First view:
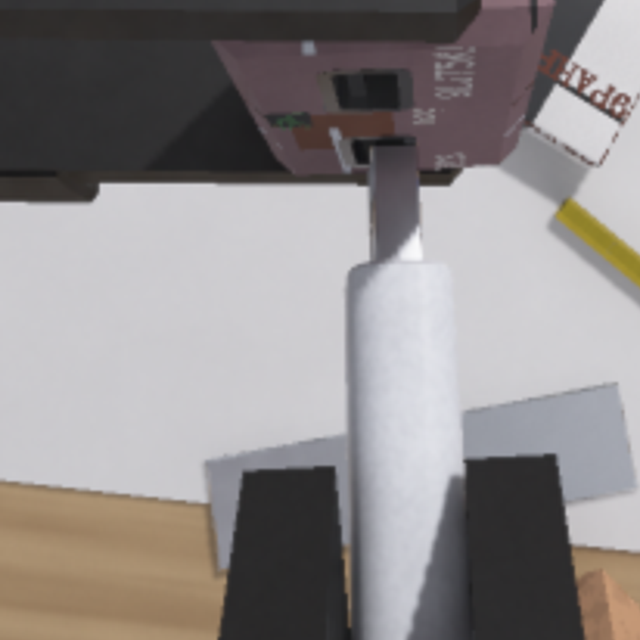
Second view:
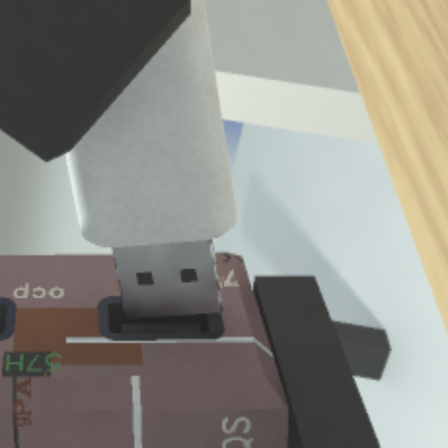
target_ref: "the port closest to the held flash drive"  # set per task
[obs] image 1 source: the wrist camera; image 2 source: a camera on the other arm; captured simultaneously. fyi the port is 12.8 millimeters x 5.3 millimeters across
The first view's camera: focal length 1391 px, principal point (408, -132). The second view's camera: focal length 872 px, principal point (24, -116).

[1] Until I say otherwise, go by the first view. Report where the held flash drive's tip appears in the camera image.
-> (391, 163)
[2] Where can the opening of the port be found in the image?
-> (379, 151)
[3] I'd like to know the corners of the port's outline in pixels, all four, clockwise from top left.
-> (349, 140), (404, 137), (406, 162), (356, 164)
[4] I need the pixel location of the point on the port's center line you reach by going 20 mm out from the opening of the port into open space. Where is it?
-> (386, 362)
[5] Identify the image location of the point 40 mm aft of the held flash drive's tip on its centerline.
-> (409, 610)
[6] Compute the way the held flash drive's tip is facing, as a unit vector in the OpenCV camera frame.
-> [-0.04, -0.86, 0.51]
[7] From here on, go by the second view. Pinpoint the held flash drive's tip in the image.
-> (173, 304)
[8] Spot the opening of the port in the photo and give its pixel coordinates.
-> (159, 317)
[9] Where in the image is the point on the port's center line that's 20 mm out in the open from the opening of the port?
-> (157, 172)
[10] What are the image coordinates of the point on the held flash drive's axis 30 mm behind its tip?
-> (134, 85)
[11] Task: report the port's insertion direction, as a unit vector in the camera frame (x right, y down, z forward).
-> [0.05, 0.97, 0.23]
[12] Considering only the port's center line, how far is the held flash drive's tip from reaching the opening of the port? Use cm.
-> 0.09 cm
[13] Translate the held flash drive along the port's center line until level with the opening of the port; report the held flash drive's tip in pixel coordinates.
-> (173, 310)
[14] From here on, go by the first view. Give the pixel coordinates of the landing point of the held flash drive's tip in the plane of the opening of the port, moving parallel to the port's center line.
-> (391, 154)
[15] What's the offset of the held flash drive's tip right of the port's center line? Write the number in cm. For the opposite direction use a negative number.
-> 0.12
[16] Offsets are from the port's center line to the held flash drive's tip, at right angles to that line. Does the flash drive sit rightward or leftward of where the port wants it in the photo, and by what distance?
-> Rightward, 1.2 mm
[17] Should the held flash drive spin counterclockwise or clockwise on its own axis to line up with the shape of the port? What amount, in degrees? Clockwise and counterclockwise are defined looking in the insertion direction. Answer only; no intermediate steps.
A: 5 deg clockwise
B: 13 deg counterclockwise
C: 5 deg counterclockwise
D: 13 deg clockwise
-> C
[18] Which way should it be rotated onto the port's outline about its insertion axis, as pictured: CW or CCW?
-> CCW
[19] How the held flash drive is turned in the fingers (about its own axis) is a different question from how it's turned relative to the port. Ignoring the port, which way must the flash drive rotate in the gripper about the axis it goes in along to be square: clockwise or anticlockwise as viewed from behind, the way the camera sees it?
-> anticlockwise
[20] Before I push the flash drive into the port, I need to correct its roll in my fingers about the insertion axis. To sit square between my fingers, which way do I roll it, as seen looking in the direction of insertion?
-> Counterclockwise
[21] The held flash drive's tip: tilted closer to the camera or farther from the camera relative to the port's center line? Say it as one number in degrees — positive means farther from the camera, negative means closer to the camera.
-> 8
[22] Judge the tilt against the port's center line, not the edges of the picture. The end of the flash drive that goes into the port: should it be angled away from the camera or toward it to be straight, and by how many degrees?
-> Toward the camera, 8°
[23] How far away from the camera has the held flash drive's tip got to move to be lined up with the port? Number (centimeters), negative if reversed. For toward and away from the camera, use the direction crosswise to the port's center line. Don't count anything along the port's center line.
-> -0.18
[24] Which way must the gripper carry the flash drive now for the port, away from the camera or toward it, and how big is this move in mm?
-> Toward the camera, 1.8 mm.
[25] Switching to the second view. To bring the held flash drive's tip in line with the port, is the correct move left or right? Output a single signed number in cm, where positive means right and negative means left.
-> -0.17
